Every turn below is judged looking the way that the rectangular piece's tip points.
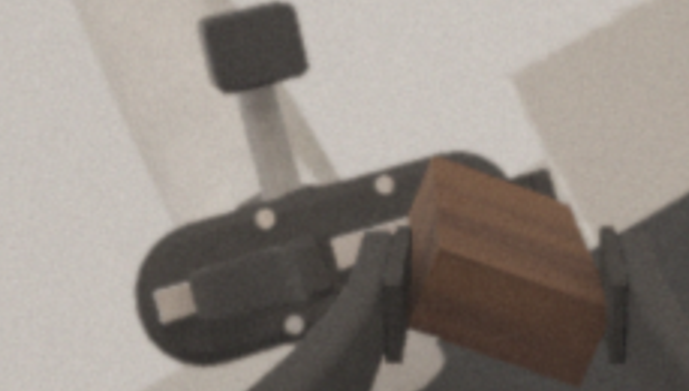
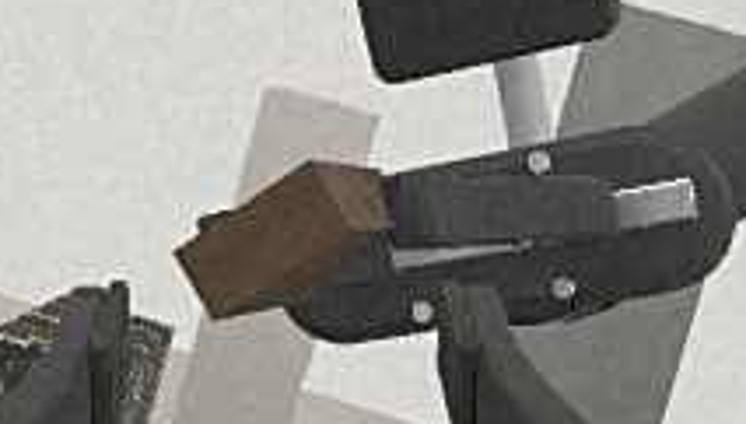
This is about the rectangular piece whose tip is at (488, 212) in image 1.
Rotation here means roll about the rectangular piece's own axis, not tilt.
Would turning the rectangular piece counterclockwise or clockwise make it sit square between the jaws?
Counterclockwise
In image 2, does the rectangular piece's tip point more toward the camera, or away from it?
Toward
